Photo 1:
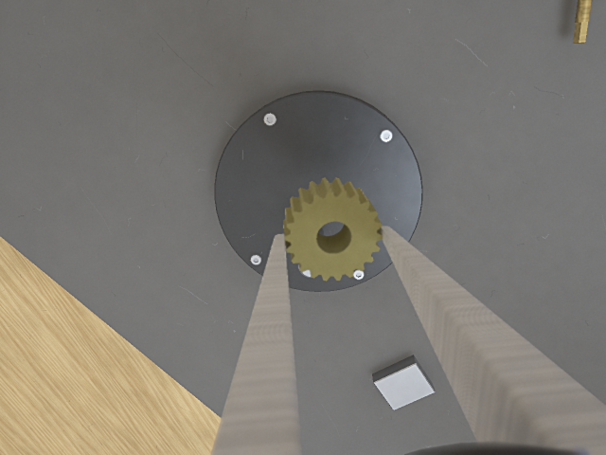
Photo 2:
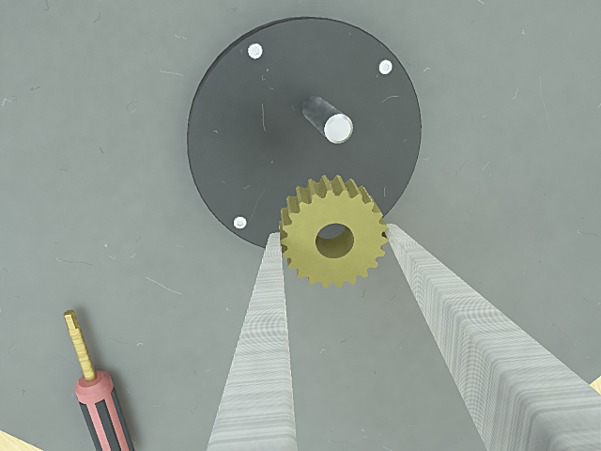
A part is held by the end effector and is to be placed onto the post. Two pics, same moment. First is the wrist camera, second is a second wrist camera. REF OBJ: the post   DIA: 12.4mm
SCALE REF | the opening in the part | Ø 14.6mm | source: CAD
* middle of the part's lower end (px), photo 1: (328, 221)
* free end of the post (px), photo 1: (310, 268)
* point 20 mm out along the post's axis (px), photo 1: (308, 287)
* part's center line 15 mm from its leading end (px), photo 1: (332, 234)
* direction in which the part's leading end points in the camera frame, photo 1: [-0.07, -0.39, 0.92]
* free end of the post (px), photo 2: (339, 129)
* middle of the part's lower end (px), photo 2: (328, 222)
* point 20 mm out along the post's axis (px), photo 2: (353, 141)
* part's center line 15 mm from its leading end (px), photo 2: (333, 237)
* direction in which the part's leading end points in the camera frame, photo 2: [-0.07, -0.39, 0.92]
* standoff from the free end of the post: 1.89 cm
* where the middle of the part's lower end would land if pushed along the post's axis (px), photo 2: (318, 205)
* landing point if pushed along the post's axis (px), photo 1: (328, 207)
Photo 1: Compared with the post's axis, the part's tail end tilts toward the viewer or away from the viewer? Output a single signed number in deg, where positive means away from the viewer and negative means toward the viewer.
1
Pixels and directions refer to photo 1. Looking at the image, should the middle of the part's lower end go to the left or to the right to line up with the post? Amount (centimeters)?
left, 0.73 cm
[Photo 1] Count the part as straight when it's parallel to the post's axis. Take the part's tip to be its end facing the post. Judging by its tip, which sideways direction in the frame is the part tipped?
Left
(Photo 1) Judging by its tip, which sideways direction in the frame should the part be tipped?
Right
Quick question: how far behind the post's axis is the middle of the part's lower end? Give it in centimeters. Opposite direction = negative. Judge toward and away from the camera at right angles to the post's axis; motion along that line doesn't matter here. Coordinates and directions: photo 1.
-3.39
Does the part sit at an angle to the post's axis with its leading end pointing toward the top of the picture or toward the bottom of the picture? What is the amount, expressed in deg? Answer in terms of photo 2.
down, 1 degree
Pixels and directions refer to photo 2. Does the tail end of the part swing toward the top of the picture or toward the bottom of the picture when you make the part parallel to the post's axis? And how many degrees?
down, 1 degree
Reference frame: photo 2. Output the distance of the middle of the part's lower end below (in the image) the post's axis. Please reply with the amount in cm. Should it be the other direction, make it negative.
3.36
